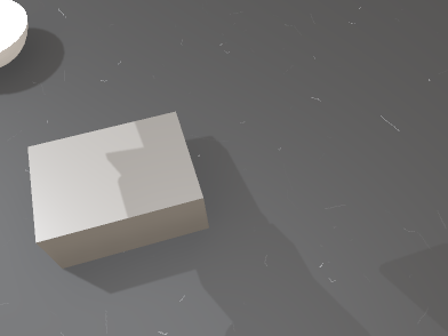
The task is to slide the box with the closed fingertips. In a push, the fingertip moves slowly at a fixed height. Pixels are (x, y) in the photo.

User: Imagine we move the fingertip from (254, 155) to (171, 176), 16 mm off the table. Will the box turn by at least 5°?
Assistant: No.
